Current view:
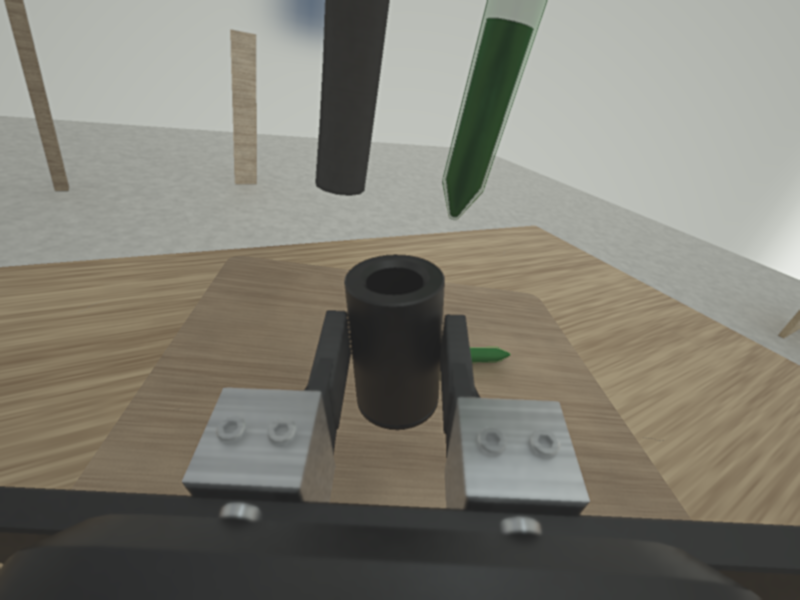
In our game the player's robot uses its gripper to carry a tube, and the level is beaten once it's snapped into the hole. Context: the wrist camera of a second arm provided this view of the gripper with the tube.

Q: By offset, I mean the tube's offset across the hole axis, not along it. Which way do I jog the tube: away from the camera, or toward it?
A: toward
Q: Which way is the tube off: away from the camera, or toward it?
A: away
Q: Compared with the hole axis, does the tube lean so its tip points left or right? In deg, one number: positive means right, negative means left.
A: -10
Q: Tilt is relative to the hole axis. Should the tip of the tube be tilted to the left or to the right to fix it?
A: The tip should be tilted to the right.
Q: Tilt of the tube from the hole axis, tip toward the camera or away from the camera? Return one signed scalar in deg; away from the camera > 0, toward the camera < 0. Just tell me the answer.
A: 11
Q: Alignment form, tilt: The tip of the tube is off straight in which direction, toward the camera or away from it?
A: The tip is off straight by 11° away from the camera.
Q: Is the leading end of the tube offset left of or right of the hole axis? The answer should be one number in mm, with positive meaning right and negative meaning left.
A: 14.3
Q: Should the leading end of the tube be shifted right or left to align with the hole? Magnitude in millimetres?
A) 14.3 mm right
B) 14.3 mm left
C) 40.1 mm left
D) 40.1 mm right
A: B
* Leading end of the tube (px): [453, 217]
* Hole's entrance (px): [394, 276]
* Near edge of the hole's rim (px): [392, 291]
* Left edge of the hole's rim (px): [365, 275]
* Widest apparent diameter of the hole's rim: 58 px
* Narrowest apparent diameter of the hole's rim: 29 px
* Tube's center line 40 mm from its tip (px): [501, 53]
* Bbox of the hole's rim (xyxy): [365, 262, 423, 291]
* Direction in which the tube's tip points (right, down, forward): [-0.15, 0.71, 0.69]
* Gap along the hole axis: 4.2 mm
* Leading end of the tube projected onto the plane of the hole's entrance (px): [452, 231]
